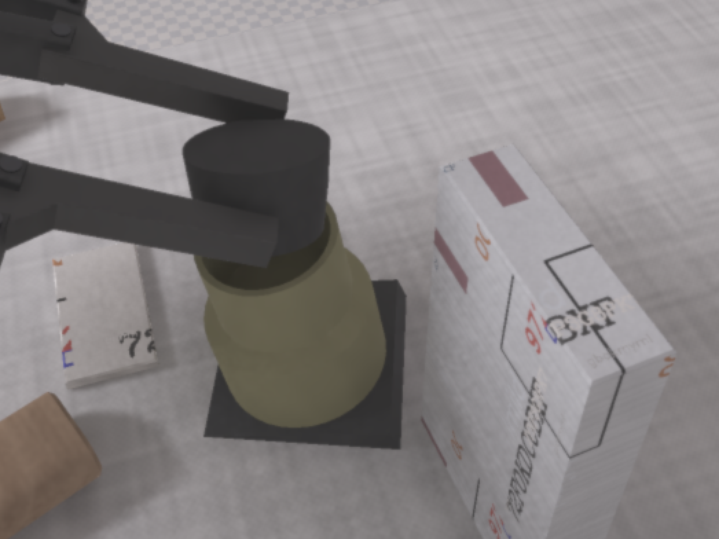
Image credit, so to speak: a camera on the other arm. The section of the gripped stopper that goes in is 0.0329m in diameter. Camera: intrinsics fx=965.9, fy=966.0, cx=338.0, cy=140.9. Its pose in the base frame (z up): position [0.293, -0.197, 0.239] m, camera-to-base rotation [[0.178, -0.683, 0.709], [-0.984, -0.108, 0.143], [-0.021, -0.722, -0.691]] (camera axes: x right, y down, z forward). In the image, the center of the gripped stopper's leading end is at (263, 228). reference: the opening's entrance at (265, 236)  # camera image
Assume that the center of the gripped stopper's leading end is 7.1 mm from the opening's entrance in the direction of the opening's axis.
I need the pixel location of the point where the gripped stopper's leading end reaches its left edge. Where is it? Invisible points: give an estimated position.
(203, 237)
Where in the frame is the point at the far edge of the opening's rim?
(250, 193)
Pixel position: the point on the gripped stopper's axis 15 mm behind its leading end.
(258, 172)
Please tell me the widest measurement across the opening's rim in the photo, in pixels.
134
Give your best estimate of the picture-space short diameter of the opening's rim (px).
96
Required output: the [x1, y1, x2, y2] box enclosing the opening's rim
[200, 188, 330, 289]
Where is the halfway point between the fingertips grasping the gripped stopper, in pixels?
(278, 174)
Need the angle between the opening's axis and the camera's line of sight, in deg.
44
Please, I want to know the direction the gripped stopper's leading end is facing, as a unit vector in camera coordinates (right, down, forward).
[0.05, 0.93, 0.37]
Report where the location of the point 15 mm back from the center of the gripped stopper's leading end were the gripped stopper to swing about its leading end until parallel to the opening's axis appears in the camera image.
(249, 186)
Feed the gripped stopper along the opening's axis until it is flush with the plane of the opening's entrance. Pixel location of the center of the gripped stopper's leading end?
(270, 247)
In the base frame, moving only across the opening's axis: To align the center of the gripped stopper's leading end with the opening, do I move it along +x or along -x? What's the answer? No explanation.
+x
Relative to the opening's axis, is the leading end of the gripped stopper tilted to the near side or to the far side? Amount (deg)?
19° to the near side
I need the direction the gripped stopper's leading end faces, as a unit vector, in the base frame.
[-0.36, -0.09, -0.93]
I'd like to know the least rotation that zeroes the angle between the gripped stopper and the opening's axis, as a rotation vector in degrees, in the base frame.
[-3, -22, 3]
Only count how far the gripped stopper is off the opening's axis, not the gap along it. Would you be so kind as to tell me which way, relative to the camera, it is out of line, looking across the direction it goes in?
Toward the camera
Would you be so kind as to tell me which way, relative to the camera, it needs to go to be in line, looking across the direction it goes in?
Away from the camera
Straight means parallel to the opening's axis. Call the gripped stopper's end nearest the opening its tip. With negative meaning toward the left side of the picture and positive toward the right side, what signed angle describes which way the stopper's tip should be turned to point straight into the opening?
+13°
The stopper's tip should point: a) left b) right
b
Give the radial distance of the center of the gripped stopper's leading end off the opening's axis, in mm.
4.0
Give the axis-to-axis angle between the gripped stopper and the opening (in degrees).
22
